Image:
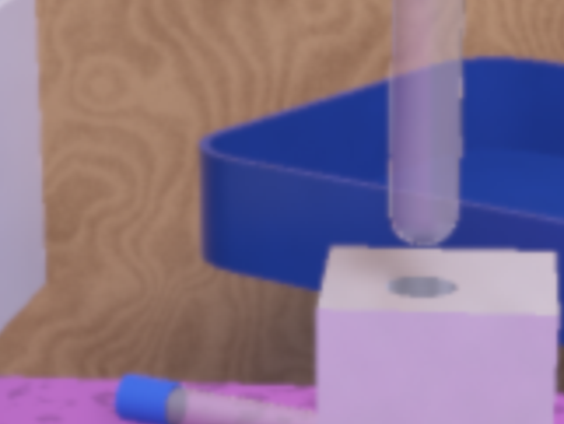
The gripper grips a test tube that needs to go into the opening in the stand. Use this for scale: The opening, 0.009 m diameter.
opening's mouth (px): (421, 286)
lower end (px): (422, 243)
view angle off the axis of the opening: 73.0 degrees
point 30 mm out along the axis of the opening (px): (427, 43)
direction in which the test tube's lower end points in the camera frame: [0.00, 0.92, 0.40]
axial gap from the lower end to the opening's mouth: 5.5 mm
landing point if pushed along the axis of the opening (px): (421, 286)
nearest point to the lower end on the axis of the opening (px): (422, 243)
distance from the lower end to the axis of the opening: 0.1 mm
